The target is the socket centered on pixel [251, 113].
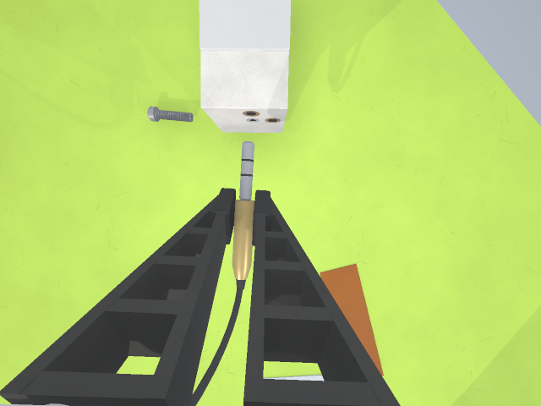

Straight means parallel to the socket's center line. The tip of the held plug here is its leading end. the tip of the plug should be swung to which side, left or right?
left
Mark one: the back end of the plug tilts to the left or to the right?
left
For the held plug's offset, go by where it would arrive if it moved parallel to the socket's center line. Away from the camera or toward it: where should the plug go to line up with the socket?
Away from it
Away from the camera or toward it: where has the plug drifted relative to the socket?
Toward it
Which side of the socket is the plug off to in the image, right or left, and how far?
Left, 1 mm
